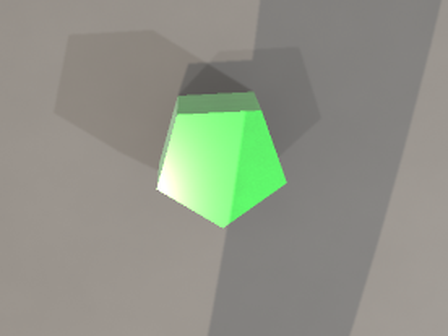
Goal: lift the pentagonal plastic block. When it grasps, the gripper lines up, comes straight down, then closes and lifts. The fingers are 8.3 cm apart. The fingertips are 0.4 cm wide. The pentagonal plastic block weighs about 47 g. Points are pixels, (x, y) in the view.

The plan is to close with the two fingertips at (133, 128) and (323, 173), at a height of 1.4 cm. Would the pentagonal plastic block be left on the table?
No
